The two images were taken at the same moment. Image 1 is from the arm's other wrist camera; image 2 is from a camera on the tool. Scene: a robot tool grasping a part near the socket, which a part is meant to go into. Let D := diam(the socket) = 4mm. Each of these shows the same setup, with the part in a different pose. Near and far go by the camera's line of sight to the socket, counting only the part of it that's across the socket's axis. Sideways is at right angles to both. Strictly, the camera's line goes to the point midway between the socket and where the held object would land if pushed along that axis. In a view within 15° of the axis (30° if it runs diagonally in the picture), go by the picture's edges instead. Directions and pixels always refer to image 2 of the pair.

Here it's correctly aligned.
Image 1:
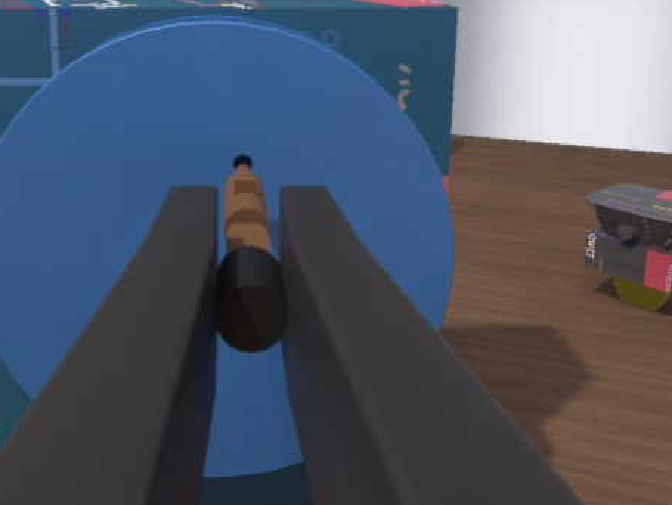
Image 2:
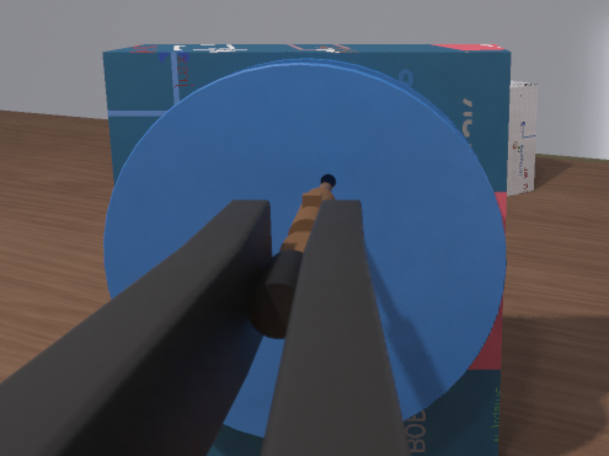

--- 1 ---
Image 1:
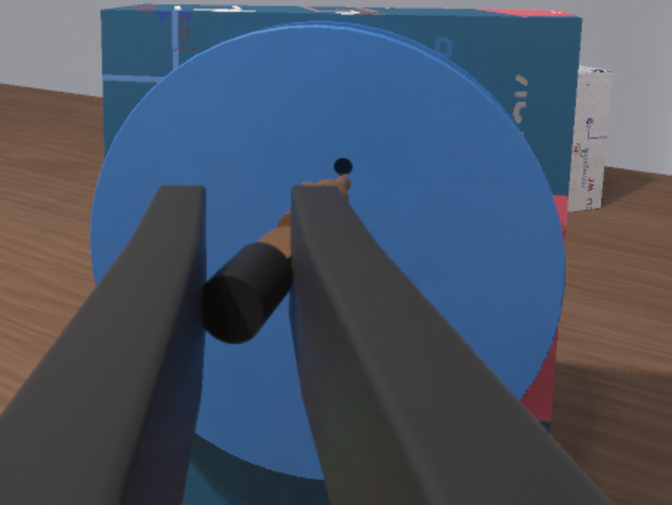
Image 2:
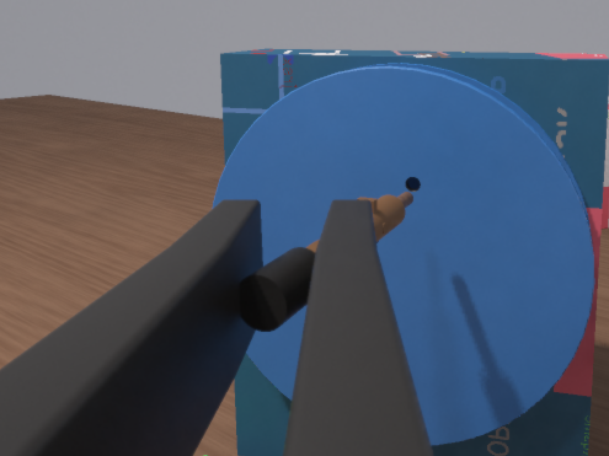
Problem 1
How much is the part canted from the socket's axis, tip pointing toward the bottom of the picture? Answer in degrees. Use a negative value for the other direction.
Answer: 0
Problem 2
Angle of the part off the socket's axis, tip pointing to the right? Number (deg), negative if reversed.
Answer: +7
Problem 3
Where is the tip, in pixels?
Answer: (407, 198)
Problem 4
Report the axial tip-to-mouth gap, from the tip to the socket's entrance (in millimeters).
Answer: 12.2

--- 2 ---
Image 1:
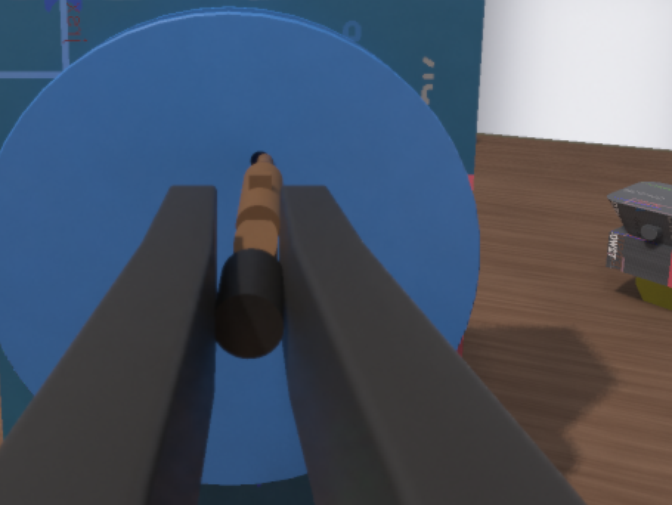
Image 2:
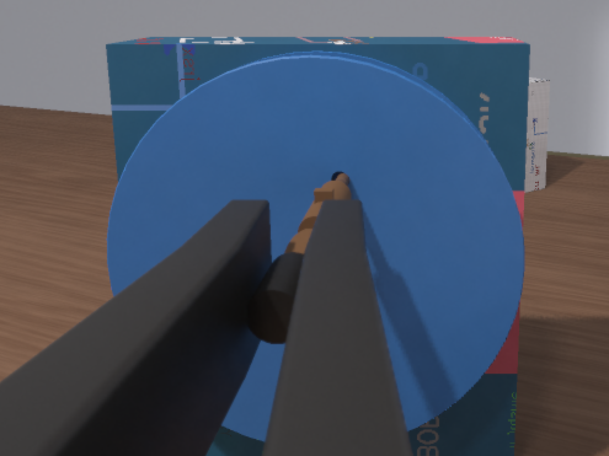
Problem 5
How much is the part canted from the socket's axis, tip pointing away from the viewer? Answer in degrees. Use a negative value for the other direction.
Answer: -4
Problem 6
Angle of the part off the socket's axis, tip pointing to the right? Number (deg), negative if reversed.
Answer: +3
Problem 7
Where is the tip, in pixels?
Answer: (343, 179)
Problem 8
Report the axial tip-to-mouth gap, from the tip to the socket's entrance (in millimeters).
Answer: 0.3
